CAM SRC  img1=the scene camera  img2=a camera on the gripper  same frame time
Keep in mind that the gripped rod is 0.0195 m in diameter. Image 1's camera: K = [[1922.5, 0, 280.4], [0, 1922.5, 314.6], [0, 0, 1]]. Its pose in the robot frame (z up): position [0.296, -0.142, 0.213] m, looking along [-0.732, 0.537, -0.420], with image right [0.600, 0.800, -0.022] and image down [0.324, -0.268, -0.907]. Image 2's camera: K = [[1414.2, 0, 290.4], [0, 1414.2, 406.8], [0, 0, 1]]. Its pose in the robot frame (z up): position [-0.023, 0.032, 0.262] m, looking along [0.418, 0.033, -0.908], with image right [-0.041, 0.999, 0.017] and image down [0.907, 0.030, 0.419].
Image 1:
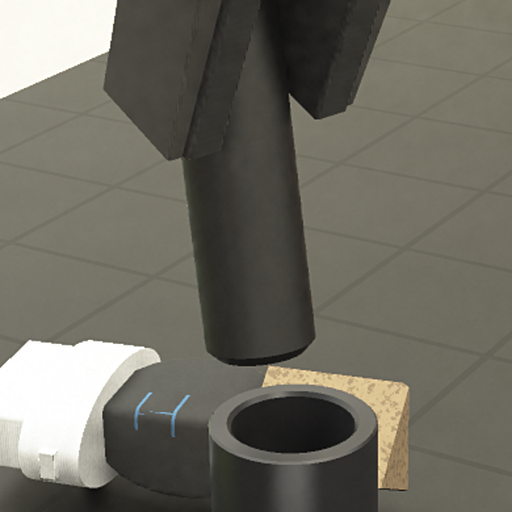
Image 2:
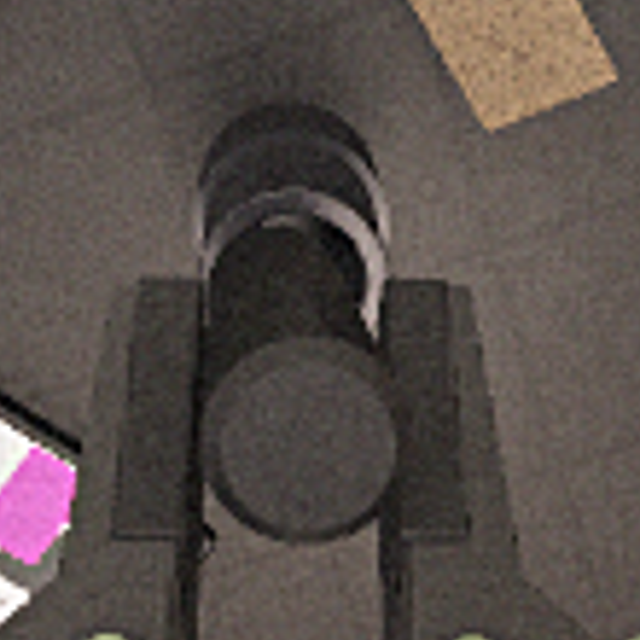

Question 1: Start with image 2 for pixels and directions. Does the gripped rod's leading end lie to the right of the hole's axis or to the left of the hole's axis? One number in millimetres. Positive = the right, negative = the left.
-3
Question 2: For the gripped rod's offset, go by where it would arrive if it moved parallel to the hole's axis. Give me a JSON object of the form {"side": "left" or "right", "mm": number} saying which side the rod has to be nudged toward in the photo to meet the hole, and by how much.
{"side": "right", "mm": 3}
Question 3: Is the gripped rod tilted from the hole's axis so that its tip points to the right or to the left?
left
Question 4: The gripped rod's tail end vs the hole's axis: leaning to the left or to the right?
right
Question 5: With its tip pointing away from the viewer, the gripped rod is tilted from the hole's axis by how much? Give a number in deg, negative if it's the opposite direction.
10
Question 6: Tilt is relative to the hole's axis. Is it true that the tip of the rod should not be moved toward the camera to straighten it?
No
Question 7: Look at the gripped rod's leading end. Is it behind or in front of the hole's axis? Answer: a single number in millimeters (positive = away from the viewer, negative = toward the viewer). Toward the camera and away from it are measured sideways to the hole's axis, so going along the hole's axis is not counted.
-4
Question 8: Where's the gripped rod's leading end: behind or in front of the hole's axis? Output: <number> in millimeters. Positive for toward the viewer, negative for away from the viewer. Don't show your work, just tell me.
4
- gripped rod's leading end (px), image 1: (261, 352)
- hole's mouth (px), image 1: (293, 421)
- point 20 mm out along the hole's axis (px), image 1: (290, 319)
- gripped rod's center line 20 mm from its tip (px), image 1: (248, 242)
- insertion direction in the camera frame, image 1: [0.02, 0.91, 0.42]
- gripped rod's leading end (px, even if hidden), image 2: (272, 287)
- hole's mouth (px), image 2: (293, 283)
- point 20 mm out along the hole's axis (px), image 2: (296, 330)
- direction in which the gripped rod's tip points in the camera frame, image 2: [-0.05, -0.25, 0.97]
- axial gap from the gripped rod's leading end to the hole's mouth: 13 mm
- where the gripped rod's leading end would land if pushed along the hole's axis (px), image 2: (272, 259)
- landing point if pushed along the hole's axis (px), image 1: (263, 418)
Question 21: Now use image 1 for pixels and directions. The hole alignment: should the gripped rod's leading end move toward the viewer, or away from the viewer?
toward
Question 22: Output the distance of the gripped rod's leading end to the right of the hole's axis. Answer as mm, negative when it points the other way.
-5
